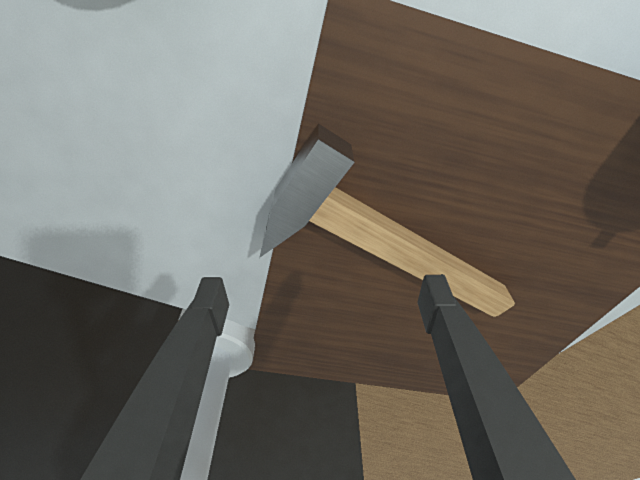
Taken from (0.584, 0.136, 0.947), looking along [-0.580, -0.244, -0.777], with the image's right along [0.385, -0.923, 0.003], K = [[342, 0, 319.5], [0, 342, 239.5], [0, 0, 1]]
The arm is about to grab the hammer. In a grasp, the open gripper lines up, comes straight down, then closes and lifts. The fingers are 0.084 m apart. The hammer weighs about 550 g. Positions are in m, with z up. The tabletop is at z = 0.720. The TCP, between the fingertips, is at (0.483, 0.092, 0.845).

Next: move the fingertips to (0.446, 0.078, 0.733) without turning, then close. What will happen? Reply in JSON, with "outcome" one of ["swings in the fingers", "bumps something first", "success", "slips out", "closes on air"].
{"outcome": "bumps something first"}
